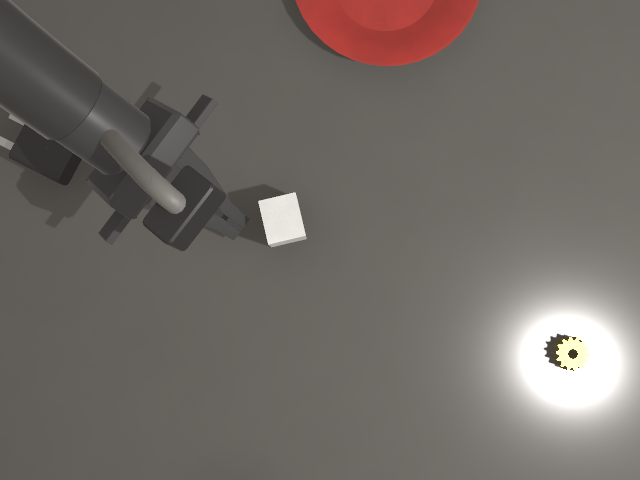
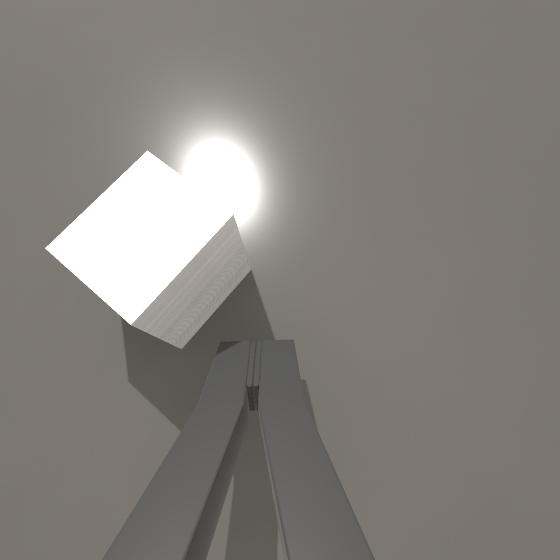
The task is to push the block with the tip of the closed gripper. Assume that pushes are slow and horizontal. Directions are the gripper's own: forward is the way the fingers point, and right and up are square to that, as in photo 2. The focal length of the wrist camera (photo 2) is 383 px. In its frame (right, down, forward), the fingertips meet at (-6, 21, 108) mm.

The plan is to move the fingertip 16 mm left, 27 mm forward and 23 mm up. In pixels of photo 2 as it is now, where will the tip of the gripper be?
(207, 238)

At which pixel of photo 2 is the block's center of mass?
(166, 260)

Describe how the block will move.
It slides, and turns counterclockwise by about 30° (seen from above).
